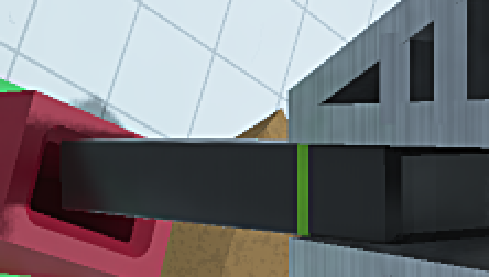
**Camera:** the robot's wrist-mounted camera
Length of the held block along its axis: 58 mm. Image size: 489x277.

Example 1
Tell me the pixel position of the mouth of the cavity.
[99, 193]

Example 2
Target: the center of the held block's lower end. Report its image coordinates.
[116, 172]

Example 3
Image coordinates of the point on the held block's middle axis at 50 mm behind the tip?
[396, 188]

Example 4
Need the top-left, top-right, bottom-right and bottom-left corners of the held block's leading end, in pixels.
[60, 143], [167, 142], [167, 199], [61, 204]

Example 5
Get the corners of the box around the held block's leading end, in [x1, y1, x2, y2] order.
[60, 142, 167, 204]

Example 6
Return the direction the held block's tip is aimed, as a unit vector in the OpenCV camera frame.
[-0.64, -0.01, 0.77]

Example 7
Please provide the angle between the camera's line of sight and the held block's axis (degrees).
29°

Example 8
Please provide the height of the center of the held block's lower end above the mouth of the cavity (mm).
3 mm

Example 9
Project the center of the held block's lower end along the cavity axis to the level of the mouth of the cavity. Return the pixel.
[98, 172]

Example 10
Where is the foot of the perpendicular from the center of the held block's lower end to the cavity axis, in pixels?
[116, 193]

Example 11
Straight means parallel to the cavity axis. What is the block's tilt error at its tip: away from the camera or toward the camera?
The tip is off by 10° away from the camera.

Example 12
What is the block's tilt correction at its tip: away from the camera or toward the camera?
The tip needs 10° toward the camera.

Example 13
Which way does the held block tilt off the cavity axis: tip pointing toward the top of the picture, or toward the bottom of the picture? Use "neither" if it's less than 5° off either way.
neither

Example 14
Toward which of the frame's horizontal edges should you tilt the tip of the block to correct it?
Toward the bottom edge

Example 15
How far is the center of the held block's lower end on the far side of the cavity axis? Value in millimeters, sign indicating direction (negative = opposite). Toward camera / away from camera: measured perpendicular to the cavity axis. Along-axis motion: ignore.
0

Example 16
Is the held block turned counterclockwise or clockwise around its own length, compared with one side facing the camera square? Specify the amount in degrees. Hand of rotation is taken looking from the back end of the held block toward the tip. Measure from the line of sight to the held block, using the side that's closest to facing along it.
counterclockwise, 5°

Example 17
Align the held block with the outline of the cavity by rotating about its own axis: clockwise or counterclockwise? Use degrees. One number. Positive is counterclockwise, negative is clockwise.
-19
